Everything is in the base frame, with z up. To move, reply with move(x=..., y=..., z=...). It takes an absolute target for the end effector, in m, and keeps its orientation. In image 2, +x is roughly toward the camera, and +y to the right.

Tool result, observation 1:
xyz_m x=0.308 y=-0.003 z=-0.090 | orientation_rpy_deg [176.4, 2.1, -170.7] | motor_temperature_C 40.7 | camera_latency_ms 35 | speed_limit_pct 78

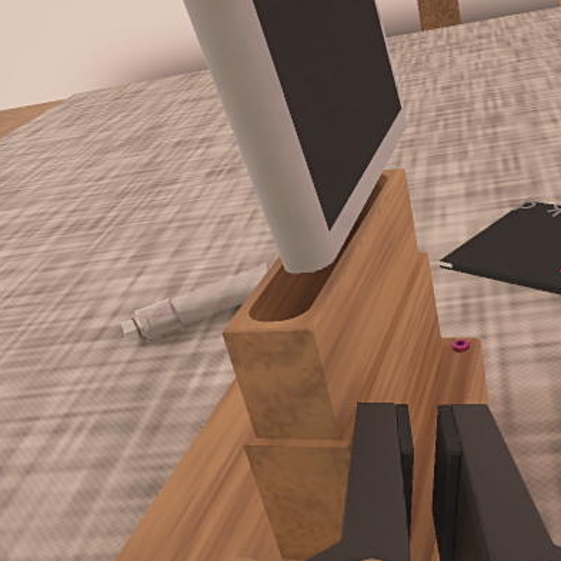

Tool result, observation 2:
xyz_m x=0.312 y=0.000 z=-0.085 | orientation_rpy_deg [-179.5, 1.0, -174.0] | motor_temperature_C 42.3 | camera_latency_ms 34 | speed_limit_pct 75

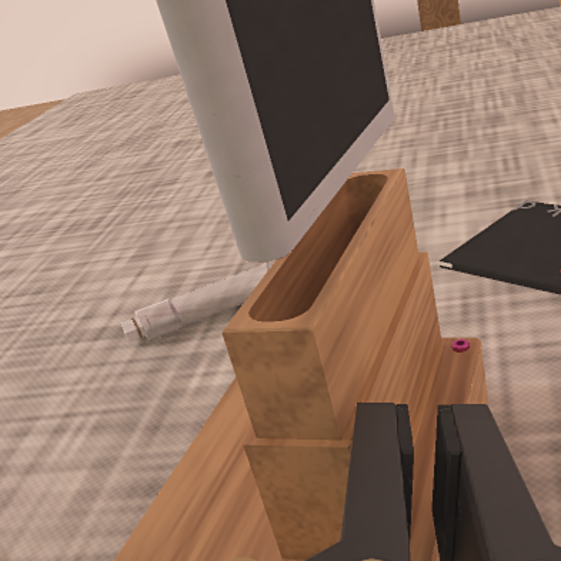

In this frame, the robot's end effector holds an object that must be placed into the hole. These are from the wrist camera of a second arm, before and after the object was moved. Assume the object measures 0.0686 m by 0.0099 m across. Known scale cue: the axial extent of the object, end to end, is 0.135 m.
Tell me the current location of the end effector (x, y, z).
x=0.312 y=0.000 z=-0.085
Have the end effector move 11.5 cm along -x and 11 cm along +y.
move(x=0.197, y=0.110, z=-0.085)
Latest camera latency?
34 ms
